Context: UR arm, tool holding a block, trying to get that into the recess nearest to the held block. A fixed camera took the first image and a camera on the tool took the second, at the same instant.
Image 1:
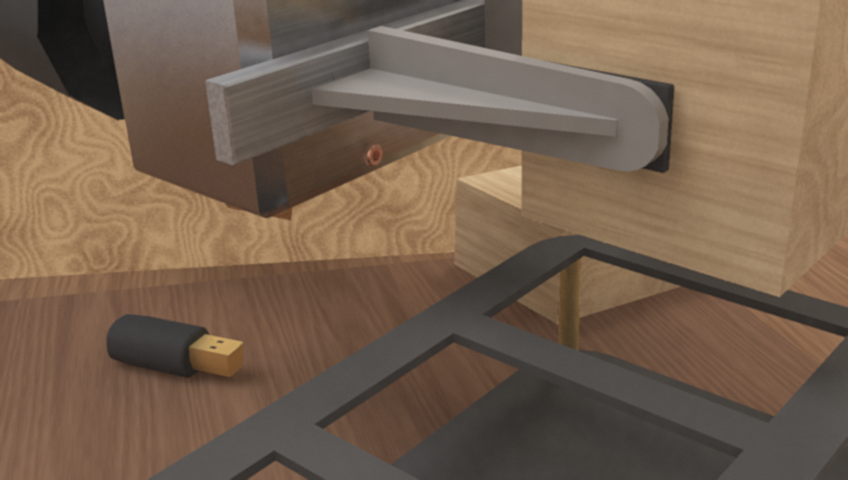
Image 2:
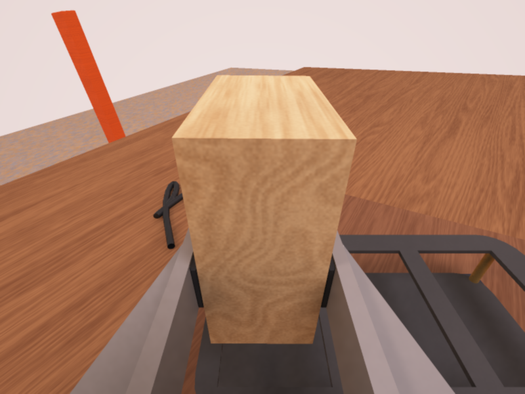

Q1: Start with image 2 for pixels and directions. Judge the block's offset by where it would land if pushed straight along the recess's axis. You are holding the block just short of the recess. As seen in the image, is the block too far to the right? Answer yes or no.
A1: No
